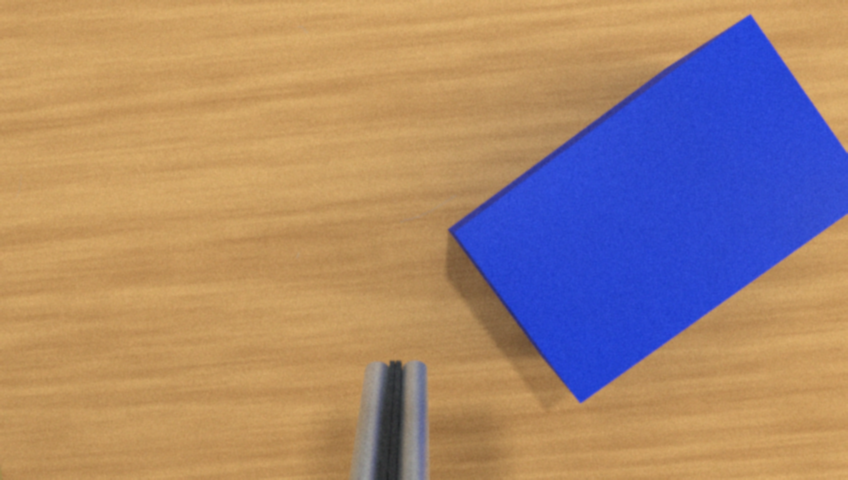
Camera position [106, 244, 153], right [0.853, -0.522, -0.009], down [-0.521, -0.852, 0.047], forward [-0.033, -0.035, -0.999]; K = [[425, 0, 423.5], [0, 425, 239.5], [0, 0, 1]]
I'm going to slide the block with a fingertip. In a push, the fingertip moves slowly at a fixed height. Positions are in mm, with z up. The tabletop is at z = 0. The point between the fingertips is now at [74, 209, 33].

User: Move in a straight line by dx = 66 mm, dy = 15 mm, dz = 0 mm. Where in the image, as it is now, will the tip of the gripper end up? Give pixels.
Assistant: [568, 216]

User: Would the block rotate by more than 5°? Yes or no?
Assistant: Yes

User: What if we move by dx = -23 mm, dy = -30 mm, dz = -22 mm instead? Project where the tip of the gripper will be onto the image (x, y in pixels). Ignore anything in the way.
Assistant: [391, 463]

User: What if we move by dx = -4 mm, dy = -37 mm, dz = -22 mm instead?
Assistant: [449, 453]

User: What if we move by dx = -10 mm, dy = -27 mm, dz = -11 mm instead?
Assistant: [417, 455]
